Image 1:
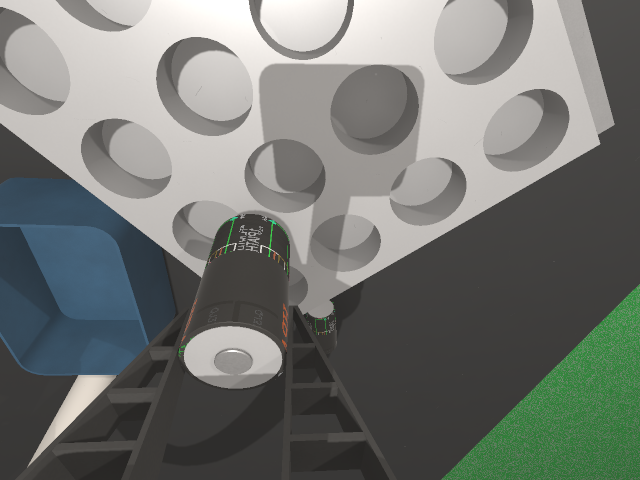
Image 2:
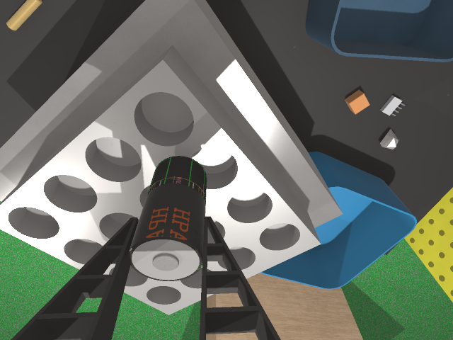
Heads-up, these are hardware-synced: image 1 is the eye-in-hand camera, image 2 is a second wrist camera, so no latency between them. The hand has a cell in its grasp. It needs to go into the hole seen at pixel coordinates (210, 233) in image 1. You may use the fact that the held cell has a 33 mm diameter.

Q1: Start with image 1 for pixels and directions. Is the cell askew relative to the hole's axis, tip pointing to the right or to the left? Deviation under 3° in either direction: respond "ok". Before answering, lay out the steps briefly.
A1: Tip at (252, 245)
50 mm back along its center line: (238, 332)
If it were straight, that would be at (237, 333)
The difference has a component of 0.9 px to the right
At about 3.04 px/mm, that's 0.9 / 3.04 = 0.3 mm
Its rear end leans asin(0.3 / 50) = 0° that way
So: ok
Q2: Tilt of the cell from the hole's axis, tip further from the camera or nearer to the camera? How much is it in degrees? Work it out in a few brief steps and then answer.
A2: Tip at (252, 245)
50 mm back along its center line: (238, 332)
If it were straight, that would be at (237, 333)
The difference has a component of 1.7 px nearer to the camera
At about 2.03 px/mm, that's 1.7 / 2.03 = 0.8 mm
Its rear end leans asin(0.8 / 50) = 1° that way, so its tip points further from the camera
So: 1° further
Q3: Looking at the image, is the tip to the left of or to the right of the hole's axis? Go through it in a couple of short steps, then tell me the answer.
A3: Tip at (252, 245), hole at (210, 233)
Gap along the axis ≈ 9.1 mm
Pushed straight in, it lands at (254, 233)
Its miss has a component of 42.6 px to the right
Scale that way ≈ 2.22 px/mm
Offset = 42.6 / 2.22 = 19.2 mm
So: Right
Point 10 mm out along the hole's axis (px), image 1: (206, 245)
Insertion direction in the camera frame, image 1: [-0.05, -0.58, 0.82]
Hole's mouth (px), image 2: (212, 169)
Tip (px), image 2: (180, 177)
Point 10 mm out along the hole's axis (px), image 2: (212, 178)
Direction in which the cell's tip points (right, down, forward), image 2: [-0.04, -0.59, 0.81]
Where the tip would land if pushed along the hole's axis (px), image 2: (182, 169)
